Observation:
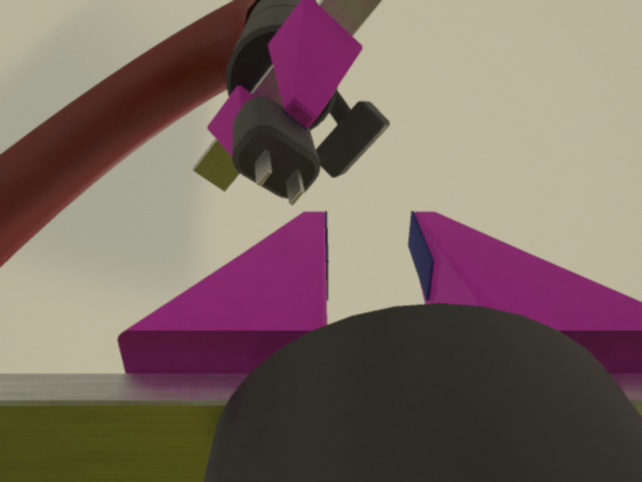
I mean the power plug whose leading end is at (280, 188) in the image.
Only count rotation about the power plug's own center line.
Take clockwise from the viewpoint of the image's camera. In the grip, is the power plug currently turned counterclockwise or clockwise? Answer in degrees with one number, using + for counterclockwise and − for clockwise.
2
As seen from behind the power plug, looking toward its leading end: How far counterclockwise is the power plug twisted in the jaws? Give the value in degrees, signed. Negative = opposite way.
-2
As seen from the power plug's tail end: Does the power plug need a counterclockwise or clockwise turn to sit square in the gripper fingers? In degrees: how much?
counterclockwise, 2°
